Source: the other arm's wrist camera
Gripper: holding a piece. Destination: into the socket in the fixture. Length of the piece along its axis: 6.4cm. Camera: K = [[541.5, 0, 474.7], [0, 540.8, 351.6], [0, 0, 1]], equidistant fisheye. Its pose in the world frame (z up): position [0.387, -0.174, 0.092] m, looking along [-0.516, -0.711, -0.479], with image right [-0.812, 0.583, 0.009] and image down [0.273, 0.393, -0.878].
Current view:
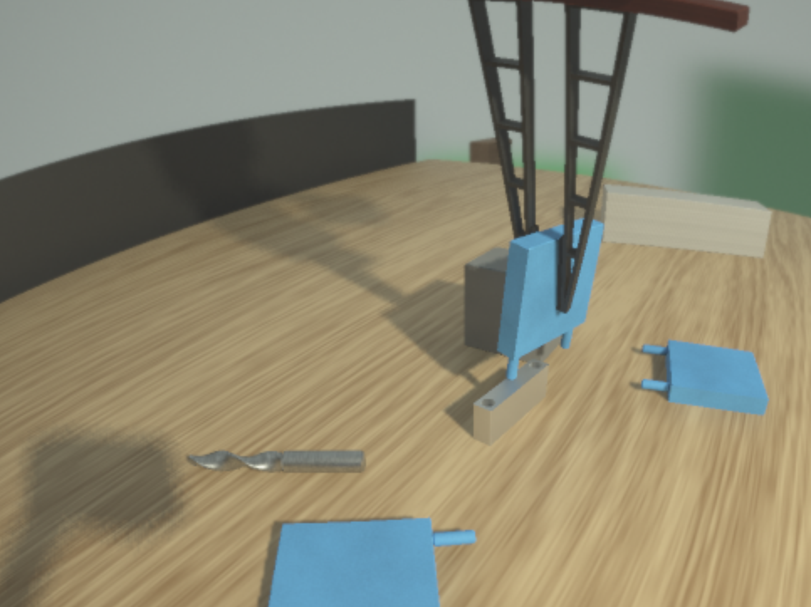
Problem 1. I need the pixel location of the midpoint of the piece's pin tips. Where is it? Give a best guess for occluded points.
(539, 361)
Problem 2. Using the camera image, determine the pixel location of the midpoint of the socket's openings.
(513, 382)
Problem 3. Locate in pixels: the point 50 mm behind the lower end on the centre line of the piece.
(555, 262)
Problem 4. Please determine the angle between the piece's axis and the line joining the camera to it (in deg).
55.2°
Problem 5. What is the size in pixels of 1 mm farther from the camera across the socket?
1.2
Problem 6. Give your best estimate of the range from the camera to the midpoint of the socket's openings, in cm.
23.2 cm
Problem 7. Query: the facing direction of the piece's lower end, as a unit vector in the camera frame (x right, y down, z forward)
[-0.07, 0.82, 0.57]
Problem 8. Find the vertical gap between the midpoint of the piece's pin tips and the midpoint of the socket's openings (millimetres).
1 mm
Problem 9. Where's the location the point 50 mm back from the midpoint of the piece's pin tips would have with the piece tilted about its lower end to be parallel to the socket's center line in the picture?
(546, 256)
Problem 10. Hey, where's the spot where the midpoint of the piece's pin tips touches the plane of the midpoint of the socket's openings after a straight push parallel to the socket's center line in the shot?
(539, 363)
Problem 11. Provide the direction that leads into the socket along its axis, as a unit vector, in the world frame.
[0.00, 0.00, -1.00]
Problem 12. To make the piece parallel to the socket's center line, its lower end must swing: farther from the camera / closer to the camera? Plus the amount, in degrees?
closer, 5.8°
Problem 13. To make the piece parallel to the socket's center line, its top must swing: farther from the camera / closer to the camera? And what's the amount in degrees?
farther, 5.8°
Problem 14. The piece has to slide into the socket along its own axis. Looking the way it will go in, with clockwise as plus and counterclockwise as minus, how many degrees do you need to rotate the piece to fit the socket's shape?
-9.8°
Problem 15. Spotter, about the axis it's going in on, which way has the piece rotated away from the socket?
Clockwise
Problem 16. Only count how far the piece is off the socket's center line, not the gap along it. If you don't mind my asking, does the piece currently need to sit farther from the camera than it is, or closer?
closer
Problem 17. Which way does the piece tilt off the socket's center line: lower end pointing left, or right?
left
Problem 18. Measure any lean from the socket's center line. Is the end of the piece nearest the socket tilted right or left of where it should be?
left
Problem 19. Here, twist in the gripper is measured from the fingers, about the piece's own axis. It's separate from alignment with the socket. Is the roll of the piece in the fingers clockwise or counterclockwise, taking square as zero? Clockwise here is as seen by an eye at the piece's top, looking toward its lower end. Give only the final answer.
clockwise
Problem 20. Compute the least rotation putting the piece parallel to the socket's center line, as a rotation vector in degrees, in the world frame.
[7, -1, 0]
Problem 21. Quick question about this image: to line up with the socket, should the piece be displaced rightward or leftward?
It should be displaced leftward.
